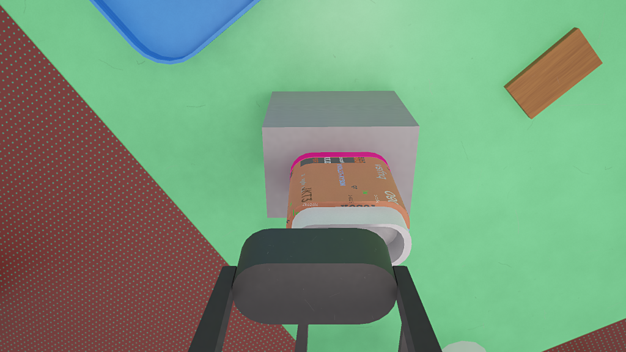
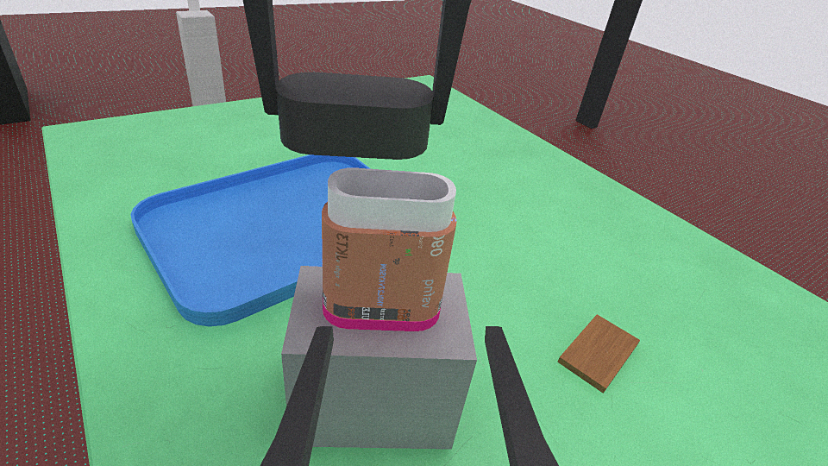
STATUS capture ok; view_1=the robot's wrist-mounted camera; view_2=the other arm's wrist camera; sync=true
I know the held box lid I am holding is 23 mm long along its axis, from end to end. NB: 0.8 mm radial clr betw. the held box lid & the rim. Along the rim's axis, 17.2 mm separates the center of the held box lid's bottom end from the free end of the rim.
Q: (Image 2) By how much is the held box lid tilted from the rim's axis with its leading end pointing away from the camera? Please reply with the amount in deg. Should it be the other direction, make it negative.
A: 1.9

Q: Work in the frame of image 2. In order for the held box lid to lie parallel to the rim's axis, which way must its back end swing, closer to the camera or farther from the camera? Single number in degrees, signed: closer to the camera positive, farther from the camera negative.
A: -1.9

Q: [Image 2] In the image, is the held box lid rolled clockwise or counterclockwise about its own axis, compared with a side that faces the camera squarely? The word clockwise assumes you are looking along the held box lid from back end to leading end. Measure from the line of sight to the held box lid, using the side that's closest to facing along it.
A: clockwise

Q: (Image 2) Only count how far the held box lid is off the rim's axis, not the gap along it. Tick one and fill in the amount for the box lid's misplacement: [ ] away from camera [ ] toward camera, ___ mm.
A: Away from camera, 6.8 mm

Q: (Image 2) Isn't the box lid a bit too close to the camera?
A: No
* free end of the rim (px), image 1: (351, 246)
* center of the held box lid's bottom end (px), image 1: (314, 257)
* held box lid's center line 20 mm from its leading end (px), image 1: (314, 290)
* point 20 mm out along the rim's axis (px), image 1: (355, 274)
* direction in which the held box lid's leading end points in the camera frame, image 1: [0.00, -0.47, 0.88]
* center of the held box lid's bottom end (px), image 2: (355, 139)
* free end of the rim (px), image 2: (392, 184)
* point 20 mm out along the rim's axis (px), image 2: (396, 143)
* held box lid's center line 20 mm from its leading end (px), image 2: (355, 95)
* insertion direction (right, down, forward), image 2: [-0.09, 0.80, 0.59]
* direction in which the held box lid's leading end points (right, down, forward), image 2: [-0.08, 0.78, 0.62]
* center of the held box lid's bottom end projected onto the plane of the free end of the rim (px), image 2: (354, 174)
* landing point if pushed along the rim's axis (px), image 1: (314, 234)

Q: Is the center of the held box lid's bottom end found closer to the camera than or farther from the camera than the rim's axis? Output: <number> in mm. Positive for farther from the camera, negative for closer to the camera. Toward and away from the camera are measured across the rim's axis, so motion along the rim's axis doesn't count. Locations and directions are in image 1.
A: -8.5

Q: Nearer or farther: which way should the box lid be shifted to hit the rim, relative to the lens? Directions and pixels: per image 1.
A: Farther

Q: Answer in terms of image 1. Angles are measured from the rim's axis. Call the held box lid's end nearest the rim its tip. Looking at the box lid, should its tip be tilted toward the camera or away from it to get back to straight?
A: away
